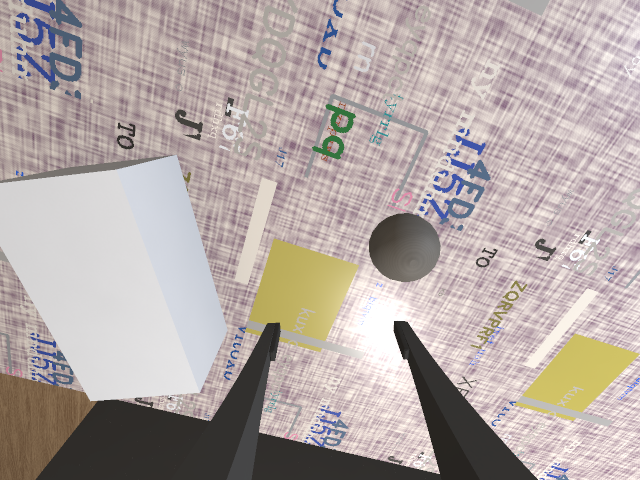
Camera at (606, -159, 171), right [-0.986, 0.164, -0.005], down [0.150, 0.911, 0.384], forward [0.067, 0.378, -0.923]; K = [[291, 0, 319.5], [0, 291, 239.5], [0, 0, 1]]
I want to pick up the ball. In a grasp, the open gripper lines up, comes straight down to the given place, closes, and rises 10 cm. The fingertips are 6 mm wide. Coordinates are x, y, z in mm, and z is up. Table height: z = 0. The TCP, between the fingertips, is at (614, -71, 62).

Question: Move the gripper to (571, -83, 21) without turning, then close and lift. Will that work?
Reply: Yes

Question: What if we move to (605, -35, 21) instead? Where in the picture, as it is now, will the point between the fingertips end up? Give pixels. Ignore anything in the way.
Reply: (355, 327)

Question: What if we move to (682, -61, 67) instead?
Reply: (196, 367)

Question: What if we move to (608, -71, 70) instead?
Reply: (349, 335)

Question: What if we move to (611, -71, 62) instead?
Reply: (343, 325)

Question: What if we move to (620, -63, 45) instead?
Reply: (325, 317)

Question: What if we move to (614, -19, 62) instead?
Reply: (350, 404)

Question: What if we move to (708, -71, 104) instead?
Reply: (77, 437)
